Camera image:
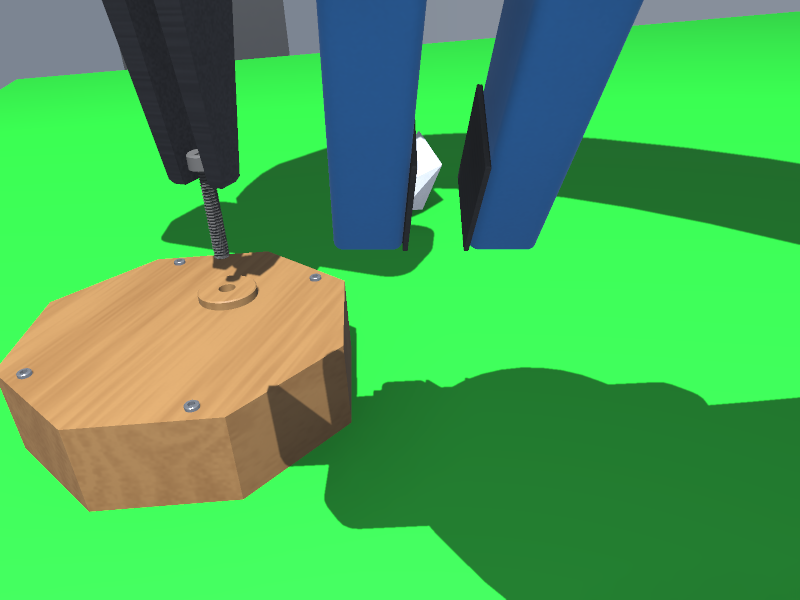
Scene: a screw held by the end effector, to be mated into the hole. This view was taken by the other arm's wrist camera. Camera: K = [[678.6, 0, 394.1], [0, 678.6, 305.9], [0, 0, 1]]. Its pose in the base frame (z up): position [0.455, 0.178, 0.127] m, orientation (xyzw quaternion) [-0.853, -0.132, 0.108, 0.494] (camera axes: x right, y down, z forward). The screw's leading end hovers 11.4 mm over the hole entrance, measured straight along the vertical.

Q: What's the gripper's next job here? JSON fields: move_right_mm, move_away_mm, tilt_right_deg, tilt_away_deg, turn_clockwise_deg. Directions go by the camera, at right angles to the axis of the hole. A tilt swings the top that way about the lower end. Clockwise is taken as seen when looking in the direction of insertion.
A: {"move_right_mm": -0.5, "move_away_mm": -0.3, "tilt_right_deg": 0, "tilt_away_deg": 0, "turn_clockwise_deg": 0}
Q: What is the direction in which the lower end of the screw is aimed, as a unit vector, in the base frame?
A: [0.00, 0.00, -1.00]
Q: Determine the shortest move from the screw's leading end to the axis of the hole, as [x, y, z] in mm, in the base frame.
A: [-0.2, -0.5, 0.0]
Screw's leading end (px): [222, 256]
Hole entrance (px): [227, 288]
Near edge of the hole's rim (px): [227, 291]
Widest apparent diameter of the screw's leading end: 15 px
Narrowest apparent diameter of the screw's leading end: 6 px
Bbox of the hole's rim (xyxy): [218, 284, 235, 291]
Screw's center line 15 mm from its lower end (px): [213, 212]
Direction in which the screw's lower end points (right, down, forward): [0.05, 0.87, 0.49]
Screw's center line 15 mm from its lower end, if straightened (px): [213, 212]
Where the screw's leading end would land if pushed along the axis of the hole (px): [228, 287]
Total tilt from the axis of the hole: 0°
